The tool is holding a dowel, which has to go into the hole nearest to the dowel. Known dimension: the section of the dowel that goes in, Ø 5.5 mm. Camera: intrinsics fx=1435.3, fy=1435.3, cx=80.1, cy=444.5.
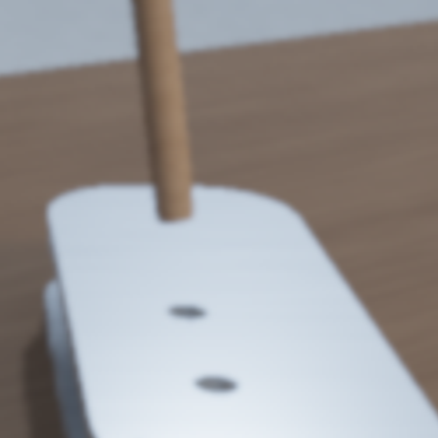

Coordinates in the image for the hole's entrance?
(216, 384)
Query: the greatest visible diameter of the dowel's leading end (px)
40
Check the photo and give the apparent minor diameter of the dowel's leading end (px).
12
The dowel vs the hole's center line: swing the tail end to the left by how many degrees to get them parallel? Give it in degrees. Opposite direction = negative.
-10.1
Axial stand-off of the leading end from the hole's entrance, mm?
22.5 mm
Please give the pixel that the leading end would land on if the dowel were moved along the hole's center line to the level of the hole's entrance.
(164, 367)
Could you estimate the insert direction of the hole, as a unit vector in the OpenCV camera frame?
[-0.04, 0.89, 0.45]
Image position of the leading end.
(175, 217)
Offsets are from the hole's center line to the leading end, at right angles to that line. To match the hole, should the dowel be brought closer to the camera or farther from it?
Closer
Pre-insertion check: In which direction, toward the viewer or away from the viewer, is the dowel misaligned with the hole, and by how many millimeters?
Away from the viewer, 4.6 mm
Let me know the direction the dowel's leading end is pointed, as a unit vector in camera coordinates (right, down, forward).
[0.13, 0.88, 0.45]
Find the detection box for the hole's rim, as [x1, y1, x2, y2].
[192, 374, 239, 394]
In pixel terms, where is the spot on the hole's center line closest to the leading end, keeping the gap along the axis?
(230, 231)
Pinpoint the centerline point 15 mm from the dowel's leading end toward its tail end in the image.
(163, 108)
